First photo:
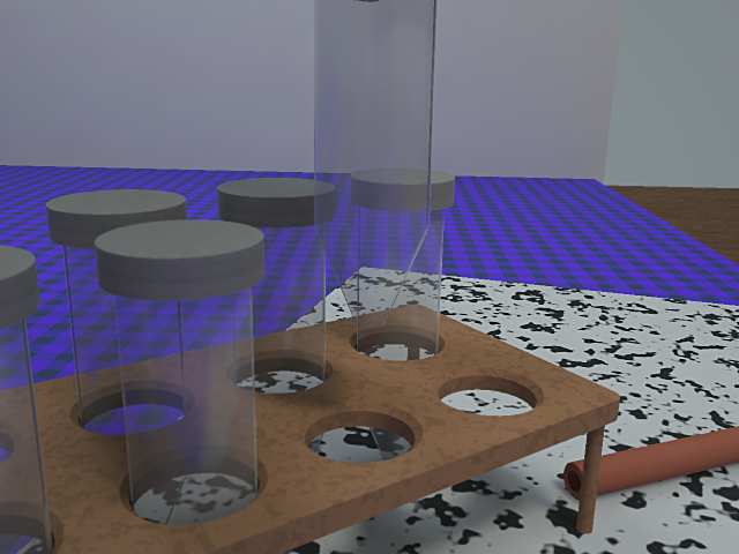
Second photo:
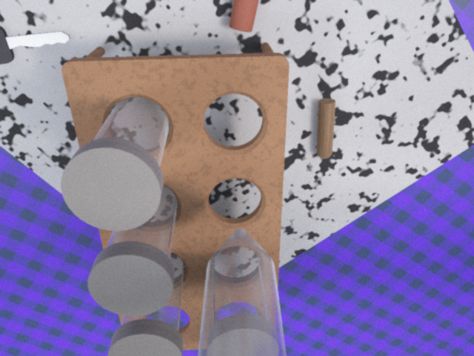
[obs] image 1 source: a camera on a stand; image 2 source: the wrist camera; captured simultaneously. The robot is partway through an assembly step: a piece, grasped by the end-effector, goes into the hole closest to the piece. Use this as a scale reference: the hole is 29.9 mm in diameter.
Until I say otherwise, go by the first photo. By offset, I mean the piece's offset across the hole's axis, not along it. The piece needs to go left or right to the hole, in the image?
Left
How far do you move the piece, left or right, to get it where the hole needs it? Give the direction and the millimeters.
2.1 mm left
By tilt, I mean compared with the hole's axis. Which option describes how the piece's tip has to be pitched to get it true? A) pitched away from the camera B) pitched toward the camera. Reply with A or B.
A
